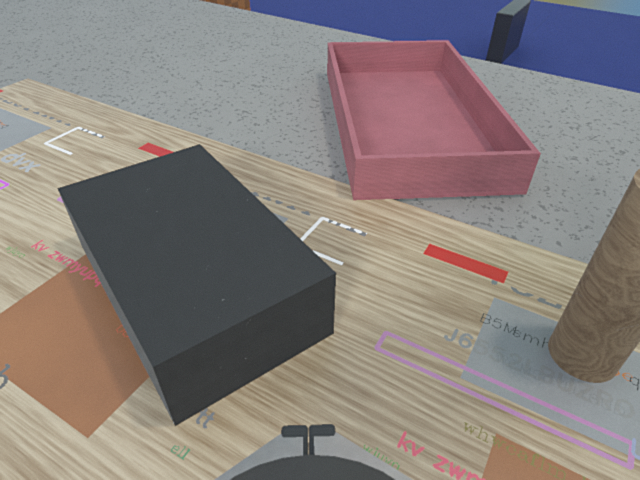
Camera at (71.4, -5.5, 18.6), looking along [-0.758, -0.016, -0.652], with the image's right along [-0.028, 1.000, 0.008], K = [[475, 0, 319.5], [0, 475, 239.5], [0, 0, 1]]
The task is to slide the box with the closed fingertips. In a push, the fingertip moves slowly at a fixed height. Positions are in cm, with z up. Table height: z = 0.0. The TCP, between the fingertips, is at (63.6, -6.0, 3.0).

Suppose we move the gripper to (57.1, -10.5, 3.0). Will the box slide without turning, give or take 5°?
Yes.
